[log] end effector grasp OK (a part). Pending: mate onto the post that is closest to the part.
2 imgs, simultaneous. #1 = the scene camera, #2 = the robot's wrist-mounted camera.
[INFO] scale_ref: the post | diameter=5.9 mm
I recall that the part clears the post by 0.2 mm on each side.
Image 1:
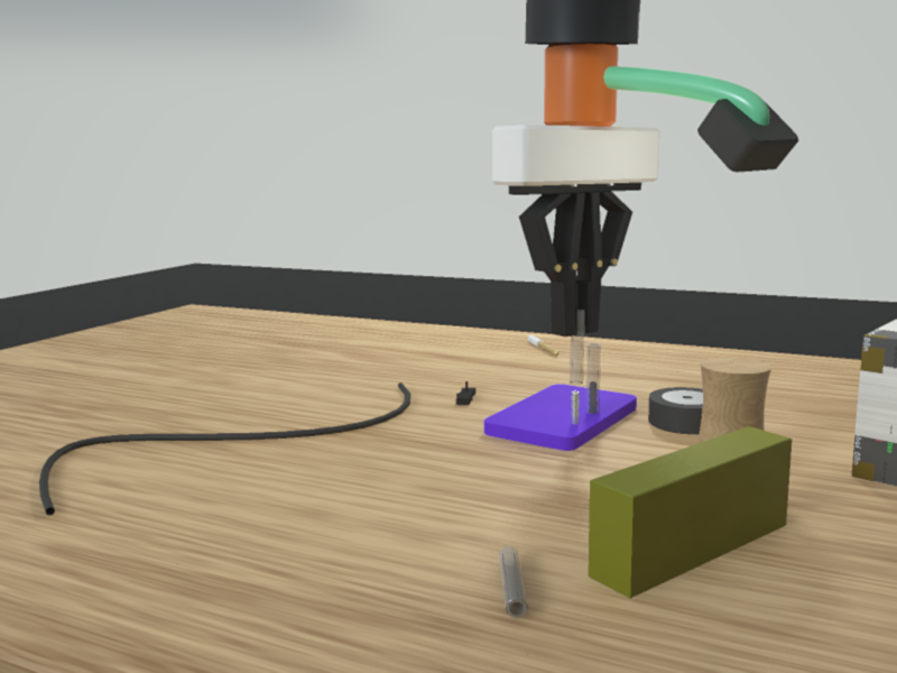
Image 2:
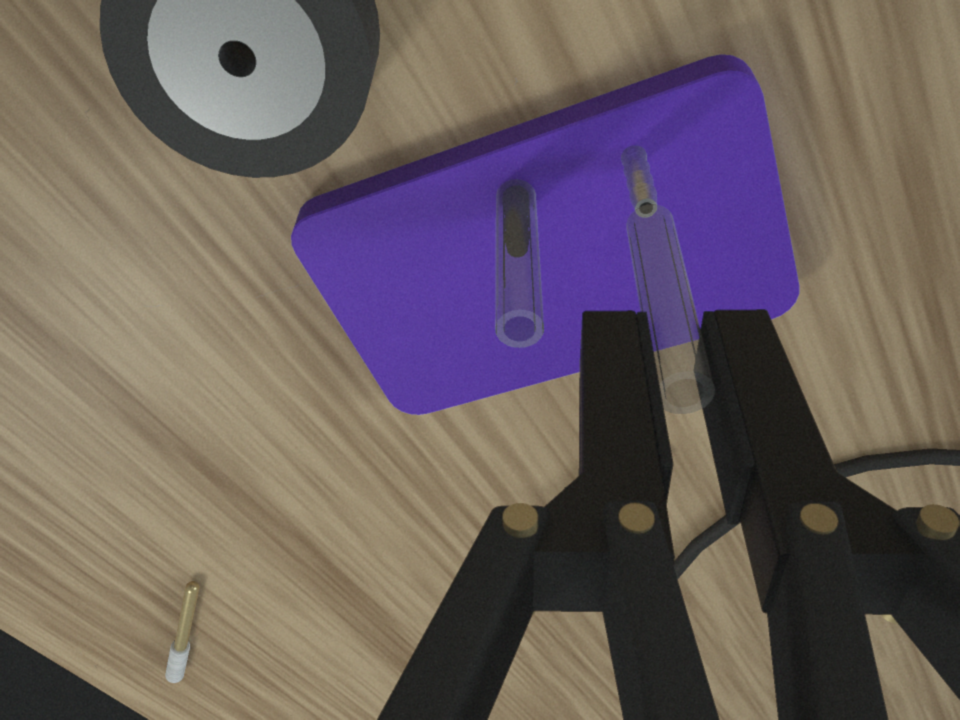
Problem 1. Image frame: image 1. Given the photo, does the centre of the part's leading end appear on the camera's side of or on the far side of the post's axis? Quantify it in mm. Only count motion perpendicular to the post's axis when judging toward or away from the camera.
0 mm

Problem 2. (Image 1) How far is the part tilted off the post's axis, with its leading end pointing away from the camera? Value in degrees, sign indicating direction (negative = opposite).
-1
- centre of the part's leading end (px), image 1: (576, 382)
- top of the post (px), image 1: (575, 392)
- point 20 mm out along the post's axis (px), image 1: (575, 364)
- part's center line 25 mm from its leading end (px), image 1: (577, 347)
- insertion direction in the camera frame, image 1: [0.02, 0.98, 0.21]
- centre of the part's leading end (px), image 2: (649, 223)
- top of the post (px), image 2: (646, 208)
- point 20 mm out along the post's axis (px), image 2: (659, 262)
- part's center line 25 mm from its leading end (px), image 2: (664, 297)
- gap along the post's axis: 7 mm
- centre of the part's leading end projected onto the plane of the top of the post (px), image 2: (645, 206)
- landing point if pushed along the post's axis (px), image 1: (576, 392)
